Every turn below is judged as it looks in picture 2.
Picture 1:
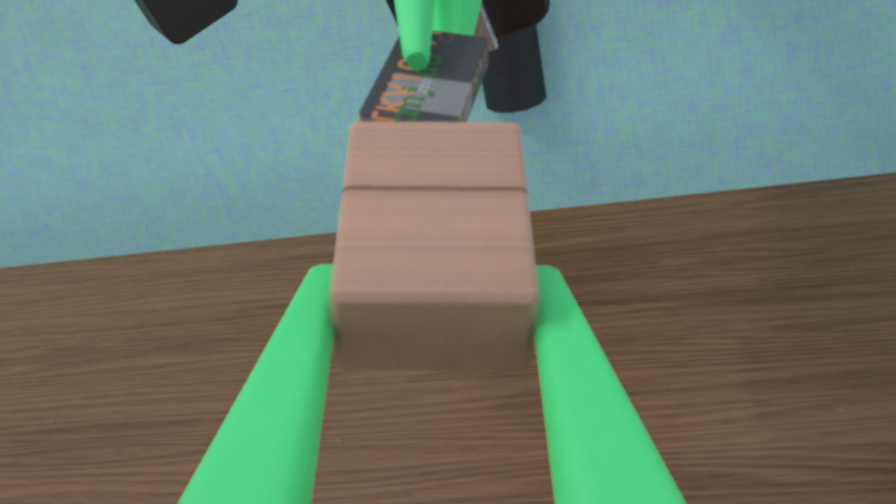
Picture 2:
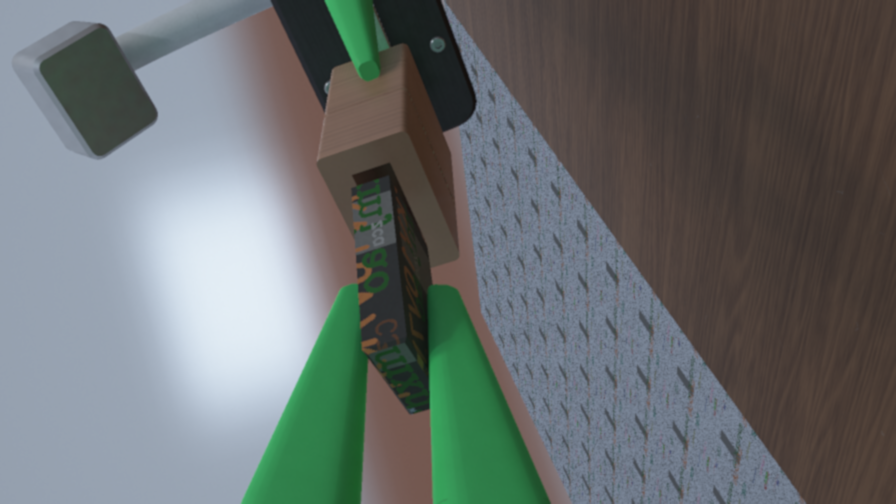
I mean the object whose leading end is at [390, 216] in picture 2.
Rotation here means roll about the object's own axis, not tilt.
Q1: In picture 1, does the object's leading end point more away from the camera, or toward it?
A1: Toward
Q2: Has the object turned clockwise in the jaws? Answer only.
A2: No
